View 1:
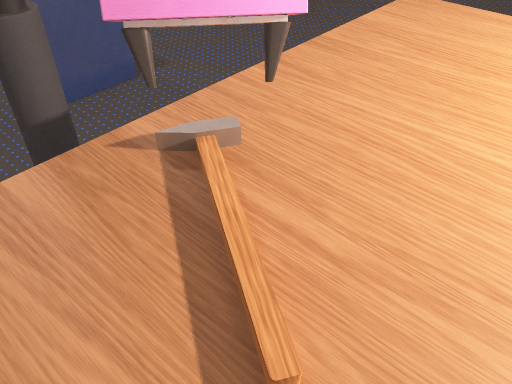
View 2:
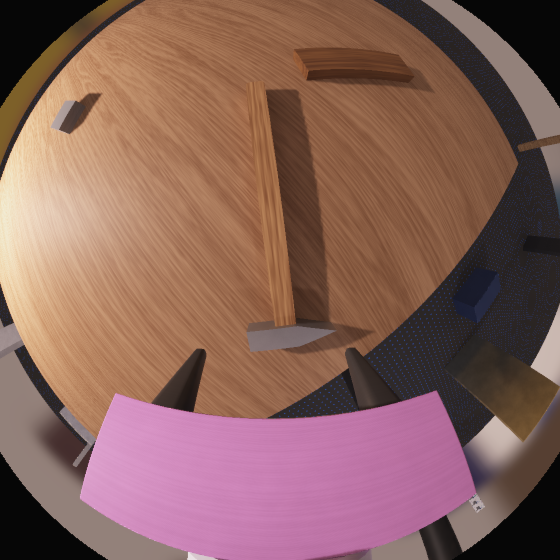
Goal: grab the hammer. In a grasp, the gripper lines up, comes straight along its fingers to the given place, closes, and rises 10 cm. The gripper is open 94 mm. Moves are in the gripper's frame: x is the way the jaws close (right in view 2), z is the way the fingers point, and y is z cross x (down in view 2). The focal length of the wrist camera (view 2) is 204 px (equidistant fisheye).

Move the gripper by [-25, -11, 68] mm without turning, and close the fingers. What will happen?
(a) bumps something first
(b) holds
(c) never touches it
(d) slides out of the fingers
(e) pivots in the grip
e

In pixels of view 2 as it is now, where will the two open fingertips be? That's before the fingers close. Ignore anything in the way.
[196, 284] and [300, 284]

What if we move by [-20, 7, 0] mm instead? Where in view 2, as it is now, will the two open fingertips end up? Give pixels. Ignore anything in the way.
[183, 356] and [315, 360]

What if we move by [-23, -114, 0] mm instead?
[125, 173] and [335, 154]

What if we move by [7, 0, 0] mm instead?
[215, 352] and [354, 350]

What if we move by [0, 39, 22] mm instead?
[222, 361] and [329, 360]
